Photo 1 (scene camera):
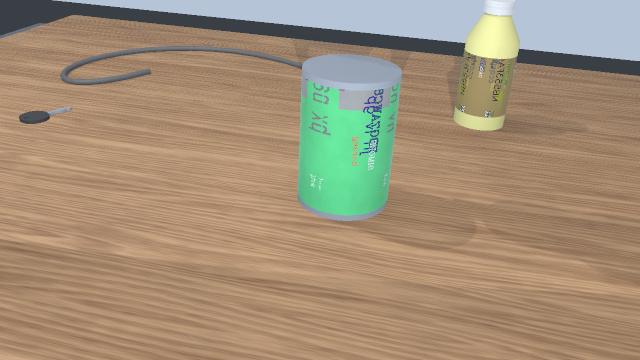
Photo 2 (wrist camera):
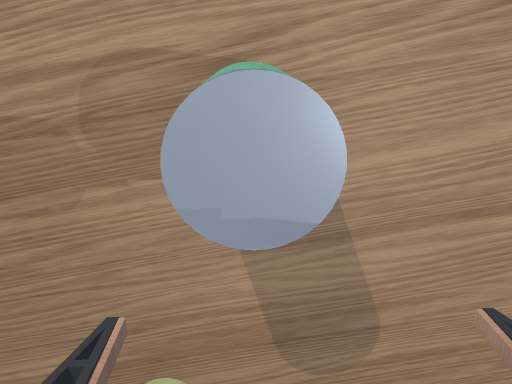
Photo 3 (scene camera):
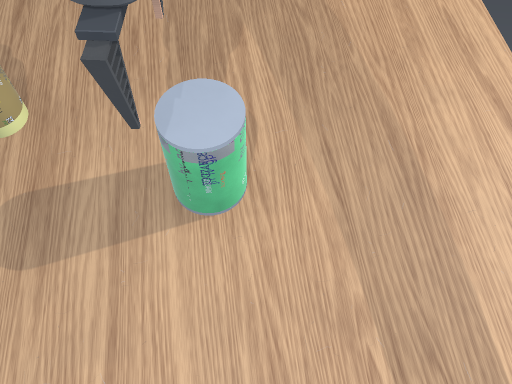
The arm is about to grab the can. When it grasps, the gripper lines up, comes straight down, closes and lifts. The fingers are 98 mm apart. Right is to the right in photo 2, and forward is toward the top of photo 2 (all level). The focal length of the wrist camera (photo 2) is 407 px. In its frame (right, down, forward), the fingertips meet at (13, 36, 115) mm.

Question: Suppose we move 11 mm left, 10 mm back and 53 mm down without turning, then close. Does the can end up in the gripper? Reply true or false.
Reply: false

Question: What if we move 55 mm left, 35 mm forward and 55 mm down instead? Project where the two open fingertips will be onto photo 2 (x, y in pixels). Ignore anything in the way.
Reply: (10, 156) and (271, 152)

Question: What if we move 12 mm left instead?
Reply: (84, 325) and (432, 317)

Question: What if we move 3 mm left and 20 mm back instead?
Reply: (124, 382) and (452, 373)

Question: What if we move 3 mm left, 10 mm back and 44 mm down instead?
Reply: (153, 274) and (403, 268)

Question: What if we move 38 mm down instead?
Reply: (155, 258) and (419, 253)

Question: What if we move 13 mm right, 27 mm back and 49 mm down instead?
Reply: (197, 304) and (431, 298)

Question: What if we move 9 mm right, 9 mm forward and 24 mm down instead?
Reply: (170, 254) and (465, 248)
